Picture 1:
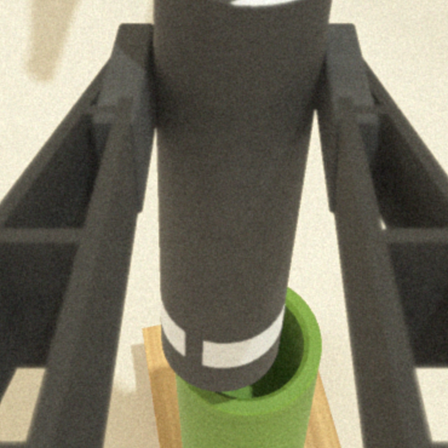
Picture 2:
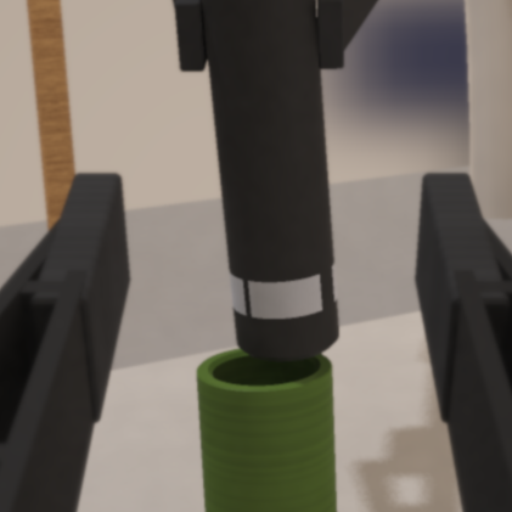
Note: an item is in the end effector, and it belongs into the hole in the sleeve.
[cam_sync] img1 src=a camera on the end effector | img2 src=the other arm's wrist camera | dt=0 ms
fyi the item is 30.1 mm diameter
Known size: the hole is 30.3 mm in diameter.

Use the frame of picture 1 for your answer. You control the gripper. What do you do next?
Swing the item's tail end 2° to the left and 4° nearer to the camera, pivoting on its bottom. Move the item 7 mm to the right and 3 mm further from the camera. Then guide it straight in.
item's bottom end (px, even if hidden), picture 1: (220, 340)
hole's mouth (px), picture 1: (247, 340)
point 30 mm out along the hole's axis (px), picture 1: (249, 282)
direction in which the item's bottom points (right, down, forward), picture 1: [-0.05, 0.73, 0.68]
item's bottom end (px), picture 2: (288, 343)
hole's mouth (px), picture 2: (264, 366)
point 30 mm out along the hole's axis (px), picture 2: (259, 266)
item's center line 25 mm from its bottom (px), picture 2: (281, 262)
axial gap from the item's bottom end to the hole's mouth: 6 mm
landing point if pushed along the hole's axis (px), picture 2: (289, 362)
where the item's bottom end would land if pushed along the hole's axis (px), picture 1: (220, 350)
